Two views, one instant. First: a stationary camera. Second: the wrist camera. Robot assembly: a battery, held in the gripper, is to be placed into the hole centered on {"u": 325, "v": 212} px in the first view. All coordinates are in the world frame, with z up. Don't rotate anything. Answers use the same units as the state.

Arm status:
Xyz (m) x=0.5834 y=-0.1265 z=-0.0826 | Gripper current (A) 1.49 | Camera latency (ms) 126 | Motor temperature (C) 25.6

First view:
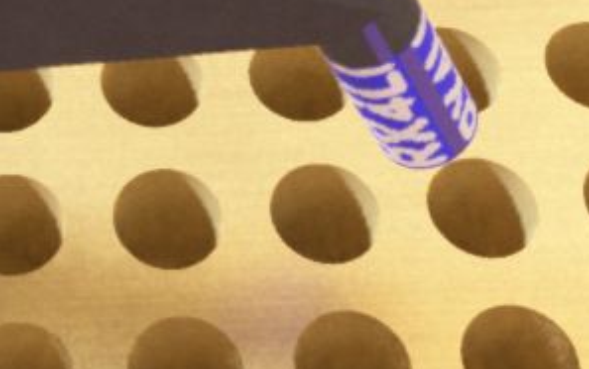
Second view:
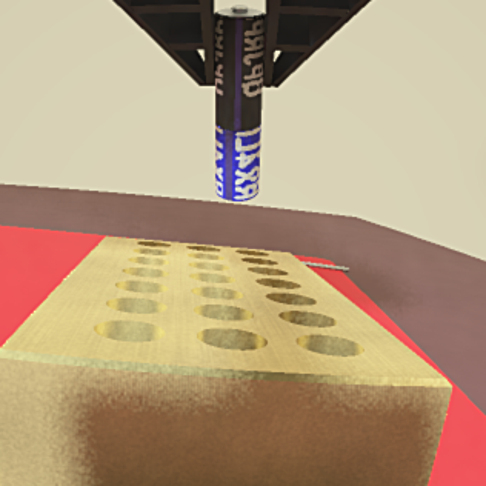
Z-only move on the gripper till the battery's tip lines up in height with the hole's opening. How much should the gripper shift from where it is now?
x=0.0000 y=0.0000 z=-0.0240
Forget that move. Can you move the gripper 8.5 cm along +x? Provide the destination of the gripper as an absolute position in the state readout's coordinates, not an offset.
x=0.6684 y=-0.1265 z=-0.0826
